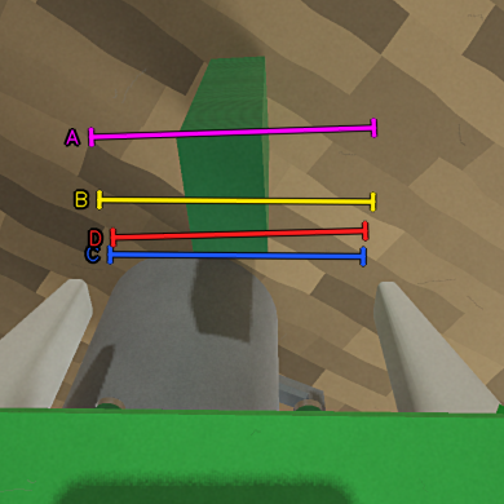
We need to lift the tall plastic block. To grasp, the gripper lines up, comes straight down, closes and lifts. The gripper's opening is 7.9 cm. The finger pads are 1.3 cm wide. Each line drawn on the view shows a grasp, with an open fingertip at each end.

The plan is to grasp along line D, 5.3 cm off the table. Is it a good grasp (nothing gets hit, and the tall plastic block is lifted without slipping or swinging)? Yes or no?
No
